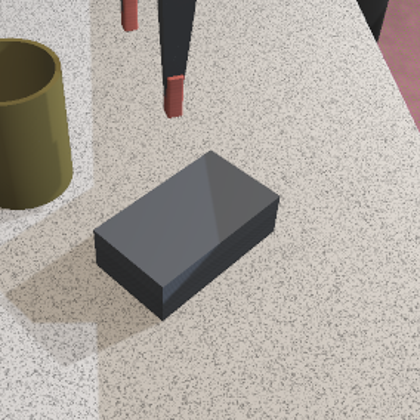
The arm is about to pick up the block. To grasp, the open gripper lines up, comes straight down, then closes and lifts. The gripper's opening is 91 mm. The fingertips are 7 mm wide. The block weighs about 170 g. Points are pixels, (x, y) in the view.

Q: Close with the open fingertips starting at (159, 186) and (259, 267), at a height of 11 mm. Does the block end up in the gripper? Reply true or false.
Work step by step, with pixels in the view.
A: Way in: clear.
The fingers overlap it by 22 mm from their tips.
Width at the pads: 58 mm
Once gripped, the pads press on it head-on.
Weight: about 170 g
Center of mass: (188, 230), 15 mm horizontally from the middle of where it's gripped
The pads can hold that.
Answer: true
